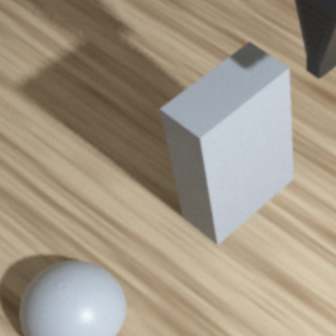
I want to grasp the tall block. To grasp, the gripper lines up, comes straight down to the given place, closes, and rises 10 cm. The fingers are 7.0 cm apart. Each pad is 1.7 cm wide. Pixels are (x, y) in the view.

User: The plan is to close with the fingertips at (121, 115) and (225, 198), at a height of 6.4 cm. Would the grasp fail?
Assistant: No.
